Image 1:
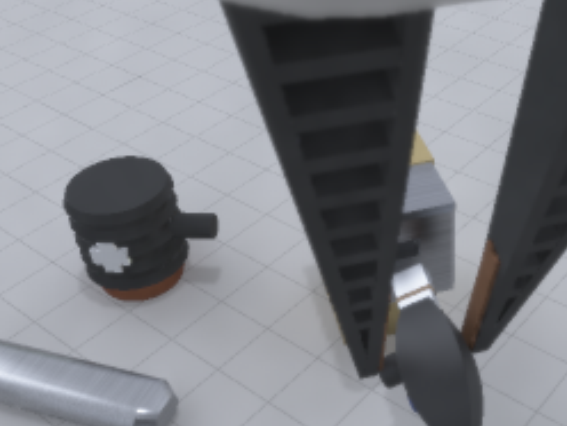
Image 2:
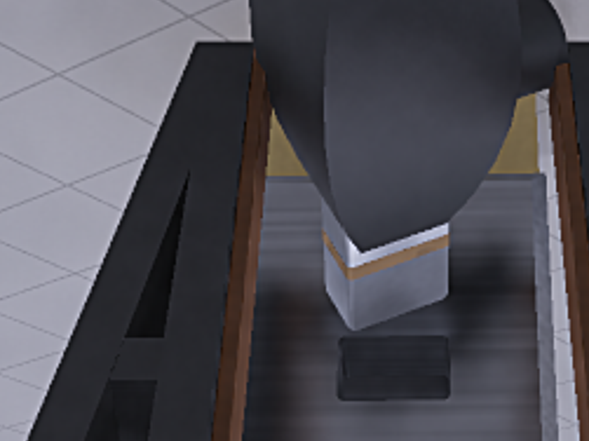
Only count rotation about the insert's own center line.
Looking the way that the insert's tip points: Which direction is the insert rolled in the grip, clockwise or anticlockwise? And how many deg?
26° anticlockwise
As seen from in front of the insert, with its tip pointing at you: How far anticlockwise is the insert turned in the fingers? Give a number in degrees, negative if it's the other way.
-26
